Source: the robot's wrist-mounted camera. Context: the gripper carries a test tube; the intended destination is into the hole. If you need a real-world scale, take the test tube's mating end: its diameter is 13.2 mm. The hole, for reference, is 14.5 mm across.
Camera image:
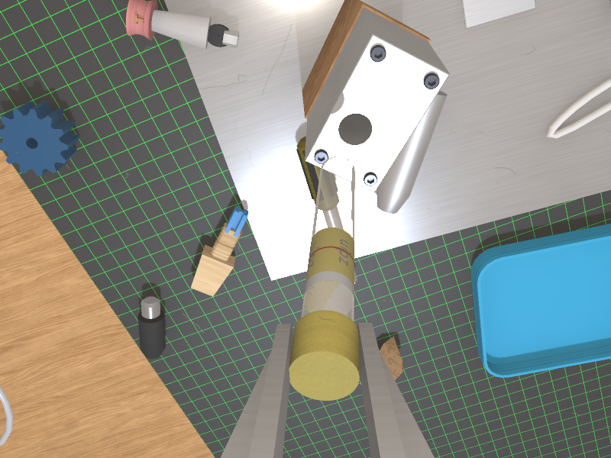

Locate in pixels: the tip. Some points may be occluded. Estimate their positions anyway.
(337, 171)
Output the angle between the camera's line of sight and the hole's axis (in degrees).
23
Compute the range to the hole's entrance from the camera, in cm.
23.4 cm
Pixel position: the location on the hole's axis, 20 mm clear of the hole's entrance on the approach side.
(358, 149)
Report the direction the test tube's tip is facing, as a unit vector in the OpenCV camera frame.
[0.08, -0.54, 0.84]
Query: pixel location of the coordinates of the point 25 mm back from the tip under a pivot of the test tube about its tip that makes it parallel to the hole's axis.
(339, 204)
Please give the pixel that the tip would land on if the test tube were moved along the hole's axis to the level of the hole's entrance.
(335, 137)
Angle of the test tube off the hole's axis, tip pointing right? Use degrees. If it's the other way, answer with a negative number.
+3
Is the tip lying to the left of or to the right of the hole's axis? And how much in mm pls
8.7 mm left
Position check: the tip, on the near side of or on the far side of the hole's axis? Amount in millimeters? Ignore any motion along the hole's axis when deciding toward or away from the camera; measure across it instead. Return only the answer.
2.6 mm to the far side
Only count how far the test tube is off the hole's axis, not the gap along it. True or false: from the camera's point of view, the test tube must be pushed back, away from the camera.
False
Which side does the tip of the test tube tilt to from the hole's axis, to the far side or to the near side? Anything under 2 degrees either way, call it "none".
none
